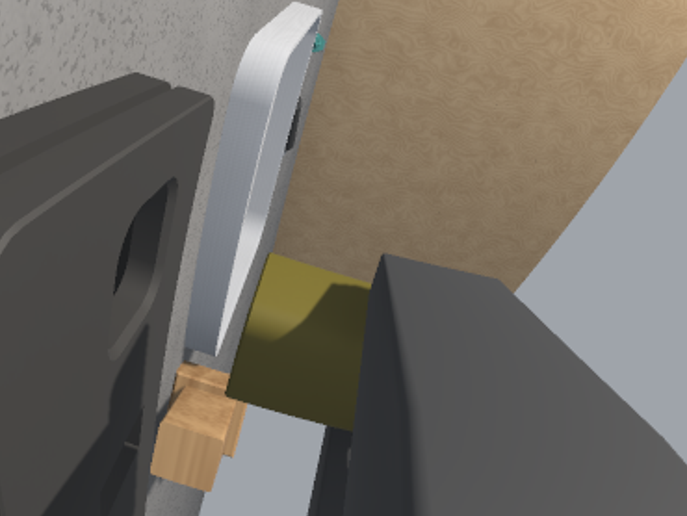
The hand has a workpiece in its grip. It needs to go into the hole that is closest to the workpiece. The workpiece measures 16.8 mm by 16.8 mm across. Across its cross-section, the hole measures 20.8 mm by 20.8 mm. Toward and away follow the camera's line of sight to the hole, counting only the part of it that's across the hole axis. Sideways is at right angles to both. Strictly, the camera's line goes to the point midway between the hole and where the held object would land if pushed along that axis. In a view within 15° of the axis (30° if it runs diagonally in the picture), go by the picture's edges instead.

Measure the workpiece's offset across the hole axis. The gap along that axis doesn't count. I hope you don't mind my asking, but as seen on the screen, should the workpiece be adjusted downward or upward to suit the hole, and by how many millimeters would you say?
Upward, 3 mm

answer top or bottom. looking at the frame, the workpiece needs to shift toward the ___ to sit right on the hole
top

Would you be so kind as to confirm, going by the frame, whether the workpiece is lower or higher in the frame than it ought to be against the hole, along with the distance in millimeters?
Lower, 3 mm

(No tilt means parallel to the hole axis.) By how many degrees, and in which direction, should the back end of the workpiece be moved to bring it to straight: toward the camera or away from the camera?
2°, toward the camera
